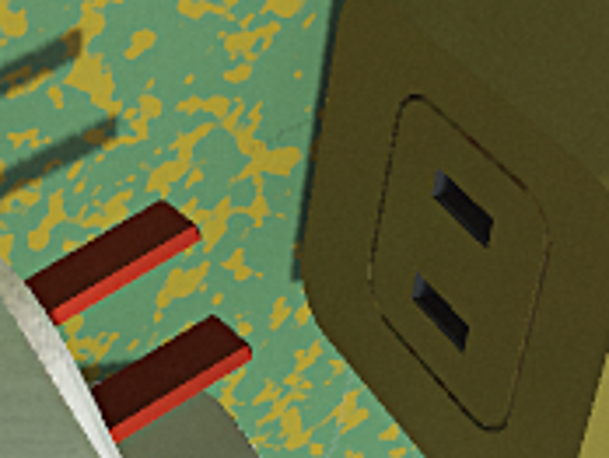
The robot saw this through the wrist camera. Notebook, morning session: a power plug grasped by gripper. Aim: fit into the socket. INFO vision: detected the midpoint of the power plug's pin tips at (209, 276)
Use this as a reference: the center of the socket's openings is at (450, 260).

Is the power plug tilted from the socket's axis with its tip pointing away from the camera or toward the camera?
toward
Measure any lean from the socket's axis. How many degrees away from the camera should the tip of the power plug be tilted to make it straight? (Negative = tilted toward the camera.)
11.5°
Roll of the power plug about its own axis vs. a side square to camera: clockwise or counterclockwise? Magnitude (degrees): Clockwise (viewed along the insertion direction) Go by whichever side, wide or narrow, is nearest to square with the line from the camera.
clockwise, 34.3 deg
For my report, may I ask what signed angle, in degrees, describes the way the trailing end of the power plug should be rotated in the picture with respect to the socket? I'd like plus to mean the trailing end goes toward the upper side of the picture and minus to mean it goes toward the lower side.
+16.8°
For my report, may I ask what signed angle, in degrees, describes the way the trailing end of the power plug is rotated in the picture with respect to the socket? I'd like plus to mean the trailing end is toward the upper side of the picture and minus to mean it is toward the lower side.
-16.8°
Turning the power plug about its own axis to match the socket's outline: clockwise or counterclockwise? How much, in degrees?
clockwise, 16.3 deg
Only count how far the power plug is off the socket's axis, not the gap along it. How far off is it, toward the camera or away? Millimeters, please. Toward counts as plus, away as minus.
+7.1 mm
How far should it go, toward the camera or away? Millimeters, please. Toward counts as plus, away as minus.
-7.1 mm
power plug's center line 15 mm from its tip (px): (63, 365)
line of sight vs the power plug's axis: 76.9 deg
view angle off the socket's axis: 57.1 deg
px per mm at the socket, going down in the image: 11.0
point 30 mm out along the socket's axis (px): (167, 329)
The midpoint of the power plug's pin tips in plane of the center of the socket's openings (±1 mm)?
no
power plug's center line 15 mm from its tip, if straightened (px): (51, 313)
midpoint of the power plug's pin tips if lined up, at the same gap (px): (188, 323)
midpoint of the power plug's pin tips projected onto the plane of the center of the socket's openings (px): (480, 213)
